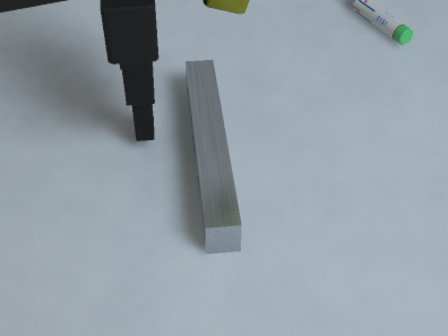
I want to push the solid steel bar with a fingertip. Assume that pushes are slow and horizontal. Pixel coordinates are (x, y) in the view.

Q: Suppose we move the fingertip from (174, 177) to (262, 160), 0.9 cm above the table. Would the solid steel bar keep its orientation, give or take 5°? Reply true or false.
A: false
